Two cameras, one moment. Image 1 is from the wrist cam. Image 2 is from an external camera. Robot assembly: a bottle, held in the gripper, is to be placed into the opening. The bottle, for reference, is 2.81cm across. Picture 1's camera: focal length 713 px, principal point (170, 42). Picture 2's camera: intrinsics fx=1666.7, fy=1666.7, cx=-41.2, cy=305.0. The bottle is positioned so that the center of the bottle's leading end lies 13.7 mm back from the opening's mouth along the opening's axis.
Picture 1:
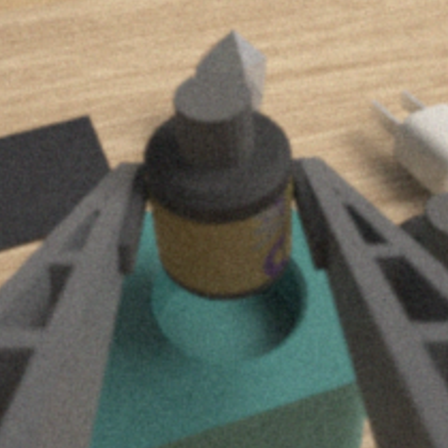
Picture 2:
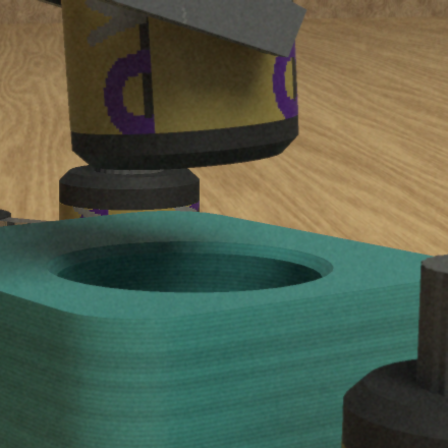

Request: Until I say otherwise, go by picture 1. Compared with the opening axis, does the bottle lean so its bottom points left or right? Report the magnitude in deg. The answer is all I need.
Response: Right, 2°

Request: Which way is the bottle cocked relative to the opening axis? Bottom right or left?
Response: Right

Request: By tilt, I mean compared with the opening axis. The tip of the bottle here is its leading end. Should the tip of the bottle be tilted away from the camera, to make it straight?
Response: No

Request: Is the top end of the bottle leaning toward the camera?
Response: Yes

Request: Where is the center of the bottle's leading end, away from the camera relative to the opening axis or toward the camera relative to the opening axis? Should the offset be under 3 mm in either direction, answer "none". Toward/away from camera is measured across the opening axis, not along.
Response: none

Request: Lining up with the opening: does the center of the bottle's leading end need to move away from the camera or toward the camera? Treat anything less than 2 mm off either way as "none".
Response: none
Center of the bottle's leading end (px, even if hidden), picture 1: (224, 249)
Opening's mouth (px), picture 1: (226, 290)
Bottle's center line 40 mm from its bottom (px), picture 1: (212, 104)
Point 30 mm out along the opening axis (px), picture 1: (222, 190)
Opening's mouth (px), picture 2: (188, 264)
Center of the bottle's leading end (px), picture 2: (185, 157)
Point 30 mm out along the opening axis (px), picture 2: (190, 25)
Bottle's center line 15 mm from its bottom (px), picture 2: (178, 36)
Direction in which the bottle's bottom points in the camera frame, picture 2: [0.08, 0.98, 0.19]
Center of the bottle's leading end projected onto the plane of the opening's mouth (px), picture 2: (184, 265)
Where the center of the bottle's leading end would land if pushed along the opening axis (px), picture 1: (226, 292)
